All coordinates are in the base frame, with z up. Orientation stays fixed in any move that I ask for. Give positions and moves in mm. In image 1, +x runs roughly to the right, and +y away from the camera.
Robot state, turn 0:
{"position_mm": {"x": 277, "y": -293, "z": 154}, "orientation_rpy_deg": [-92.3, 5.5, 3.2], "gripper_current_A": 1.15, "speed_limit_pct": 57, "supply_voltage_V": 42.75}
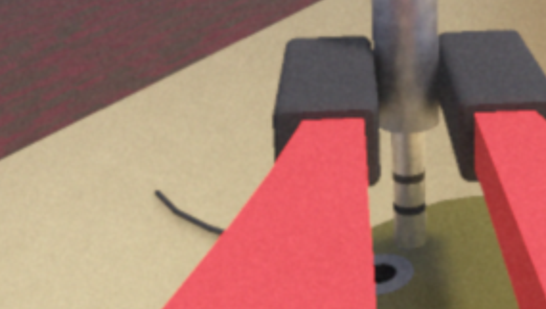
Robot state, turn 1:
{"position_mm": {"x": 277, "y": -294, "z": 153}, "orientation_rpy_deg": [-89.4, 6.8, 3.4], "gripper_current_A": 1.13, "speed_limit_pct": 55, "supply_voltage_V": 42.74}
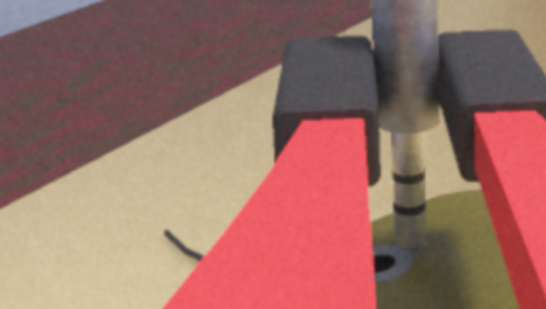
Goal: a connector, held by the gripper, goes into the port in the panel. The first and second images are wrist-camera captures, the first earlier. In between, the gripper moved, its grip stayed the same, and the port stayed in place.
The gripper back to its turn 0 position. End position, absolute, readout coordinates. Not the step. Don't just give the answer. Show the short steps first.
Now at {"x": 277, "y": -294, "z": 153}
Move by {"x": 0, "y": 1, "z": 1}
x: 277 + 0 = 277
y: -294 + 1 = -293
z: 153 + 1 = 154
=> {"x": 277, "y": -293, "z": 154}
